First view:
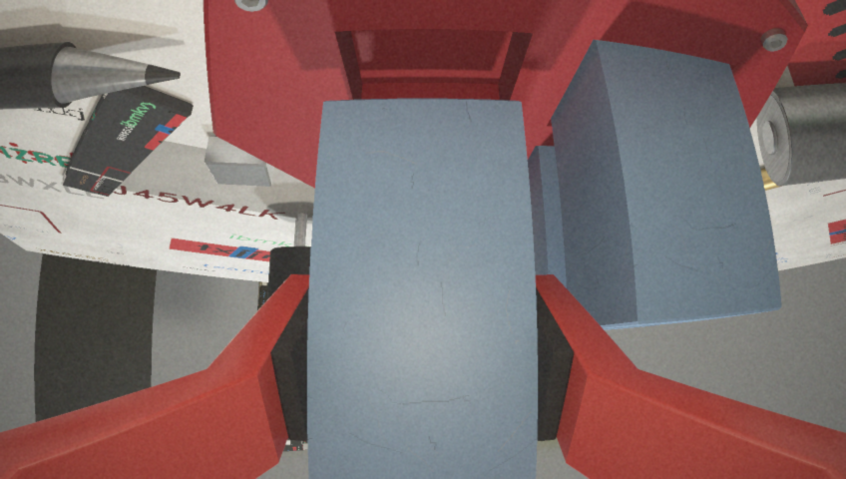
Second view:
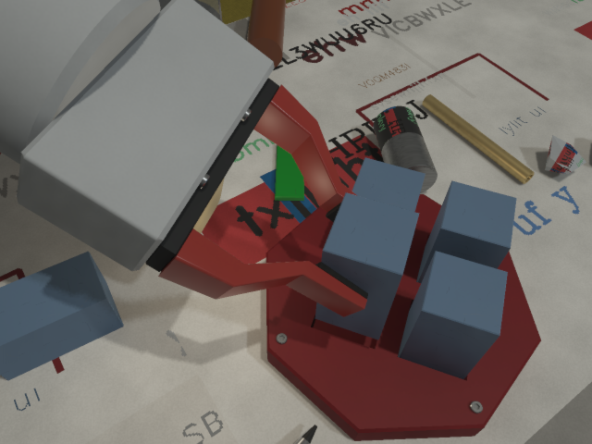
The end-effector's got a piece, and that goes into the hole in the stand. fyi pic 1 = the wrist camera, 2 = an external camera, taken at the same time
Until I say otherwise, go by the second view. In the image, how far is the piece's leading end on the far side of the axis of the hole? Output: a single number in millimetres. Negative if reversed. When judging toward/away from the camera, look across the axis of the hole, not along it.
-1.9
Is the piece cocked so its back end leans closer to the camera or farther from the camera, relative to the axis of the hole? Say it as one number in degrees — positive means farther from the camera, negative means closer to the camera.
0
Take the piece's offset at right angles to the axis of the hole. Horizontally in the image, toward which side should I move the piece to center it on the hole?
The left.
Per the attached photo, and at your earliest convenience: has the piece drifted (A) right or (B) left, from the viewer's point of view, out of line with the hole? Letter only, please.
A
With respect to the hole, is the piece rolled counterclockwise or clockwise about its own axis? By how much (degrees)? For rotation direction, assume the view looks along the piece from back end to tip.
0°
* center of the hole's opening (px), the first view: (432, 83)
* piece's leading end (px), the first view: (422, 140)
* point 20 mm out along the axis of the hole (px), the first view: (433, 186)
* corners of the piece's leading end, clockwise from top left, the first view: (323, 99), (521, 99), (492, 172), (352, 172)
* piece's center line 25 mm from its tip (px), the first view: (422, 287)
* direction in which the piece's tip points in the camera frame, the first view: [0.00, -0.97, 0.23]
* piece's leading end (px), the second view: (355, 301)
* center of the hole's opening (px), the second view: (351, 309)
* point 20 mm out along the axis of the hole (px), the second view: (356, 288)
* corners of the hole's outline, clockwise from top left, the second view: (330, 273), (391, 292), (375, 349), (310, 327)
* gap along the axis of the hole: 11.2 mm
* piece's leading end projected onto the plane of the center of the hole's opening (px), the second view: (352, 313)
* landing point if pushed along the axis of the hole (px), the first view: (422, 86)
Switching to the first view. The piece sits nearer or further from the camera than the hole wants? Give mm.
Further, 1.0 mm.
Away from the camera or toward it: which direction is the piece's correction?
Toward the camera.
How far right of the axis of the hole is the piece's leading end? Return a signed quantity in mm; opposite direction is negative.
-1.8
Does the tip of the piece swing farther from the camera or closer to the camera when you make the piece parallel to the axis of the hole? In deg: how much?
0°
